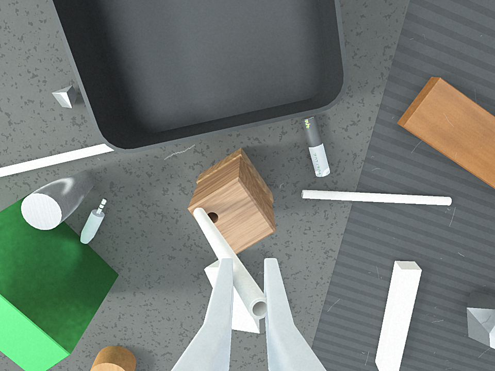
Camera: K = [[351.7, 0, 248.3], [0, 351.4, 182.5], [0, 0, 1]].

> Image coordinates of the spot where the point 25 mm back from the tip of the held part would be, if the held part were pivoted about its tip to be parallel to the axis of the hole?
[192, 232]

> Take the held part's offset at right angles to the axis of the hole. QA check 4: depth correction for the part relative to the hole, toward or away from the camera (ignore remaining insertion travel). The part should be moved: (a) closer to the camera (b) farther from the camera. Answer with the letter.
b

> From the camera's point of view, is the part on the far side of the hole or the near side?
The near side

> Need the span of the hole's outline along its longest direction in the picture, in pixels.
12

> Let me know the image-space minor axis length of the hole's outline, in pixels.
11

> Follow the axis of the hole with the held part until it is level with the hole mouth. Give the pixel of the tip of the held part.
[199, 212]

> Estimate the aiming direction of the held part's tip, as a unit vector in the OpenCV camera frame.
[-0.28, -0.15, 0.95]

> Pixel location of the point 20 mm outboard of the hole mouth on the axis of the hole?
[208, 233]

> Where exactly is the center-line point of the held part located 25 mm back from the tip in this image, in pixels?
[206, 224]

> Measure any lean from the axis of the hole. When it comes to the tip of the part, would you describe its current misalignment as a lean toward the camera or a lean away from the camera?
Away

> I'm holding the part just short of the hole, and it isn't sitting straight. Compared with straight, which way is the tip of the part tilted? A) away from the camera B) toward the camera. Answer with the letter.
A

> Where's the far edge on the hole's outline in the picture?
[210, 223]

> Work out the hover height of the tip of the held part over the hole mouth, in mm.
1

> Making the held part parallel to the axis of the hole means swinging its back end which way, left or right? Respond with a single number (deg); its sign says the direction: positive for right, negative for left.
-13

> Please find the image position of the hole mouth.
[212, 217]

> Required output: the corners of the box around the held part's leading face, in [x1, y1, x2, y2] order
[193, 207, 204, 218]

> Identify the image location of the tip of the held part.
[199, 212]
